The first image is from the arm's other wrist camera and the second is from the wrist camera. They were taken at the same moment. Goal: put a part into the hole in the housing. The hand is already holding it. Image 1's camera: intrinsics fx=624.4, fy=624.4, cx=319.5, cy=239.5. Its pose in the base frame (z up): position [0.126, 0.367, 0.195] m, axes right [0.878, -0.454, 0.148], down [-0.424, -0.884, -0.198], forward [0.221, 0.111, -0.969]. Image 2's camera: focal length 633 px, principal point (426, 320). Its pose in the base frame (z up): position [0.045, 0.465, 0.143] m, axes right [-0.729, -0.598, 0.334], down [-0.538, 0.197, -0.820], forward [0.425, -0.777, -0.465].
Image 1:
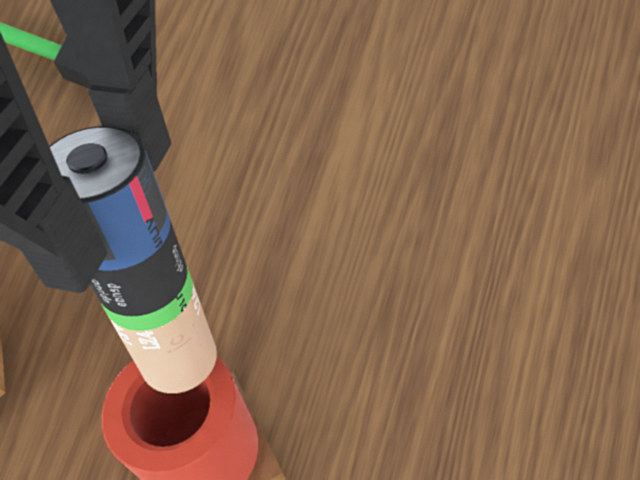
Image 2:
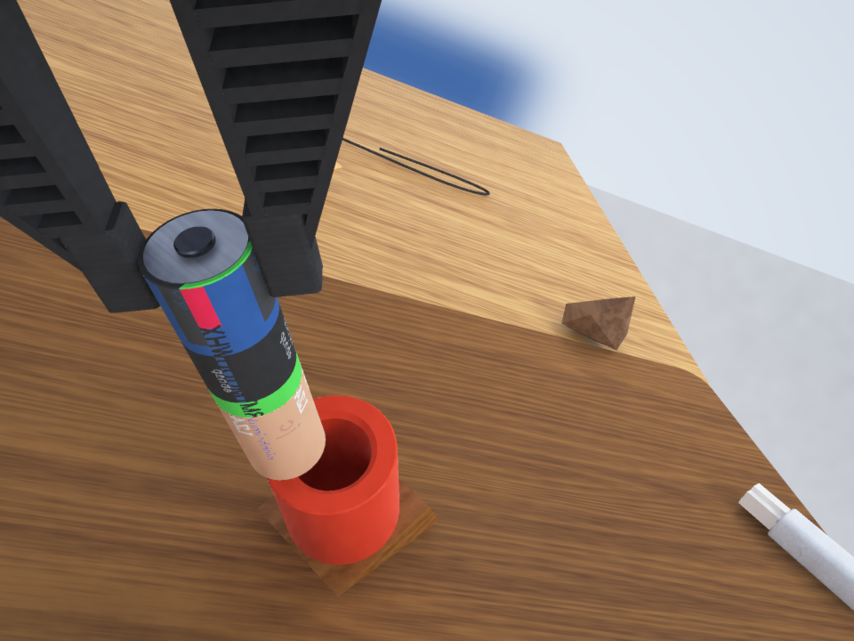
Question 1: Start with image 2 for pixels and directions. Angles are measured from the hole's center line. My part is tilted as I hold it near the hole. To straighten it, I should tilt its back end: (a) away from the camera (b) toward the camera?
b

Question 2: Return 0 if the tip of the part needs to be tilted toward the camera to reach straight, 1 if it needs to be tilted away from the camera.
1

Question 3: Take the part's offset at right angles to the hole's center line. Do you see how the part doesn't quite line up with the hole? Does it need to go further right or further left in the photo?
It needs to go further right.
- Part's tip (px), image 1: (179, 358)
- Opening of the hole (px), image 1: (168, 403)
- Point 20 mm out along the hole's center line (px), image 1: (142, 368)
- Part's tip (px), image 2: (287, 445)
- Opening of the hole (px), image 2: (331, 450)
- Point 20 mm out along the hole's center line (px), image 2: (322, 406)
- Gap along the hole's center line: 4 mm
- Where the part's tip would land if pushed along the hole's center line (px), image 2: (289, 453)
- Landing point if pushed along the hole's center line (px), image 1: (183, 365)

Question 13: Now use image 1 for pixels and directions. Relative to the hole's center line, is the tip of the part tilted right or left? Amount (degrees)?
1.6 degrees left

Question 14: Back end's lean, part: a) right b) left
a
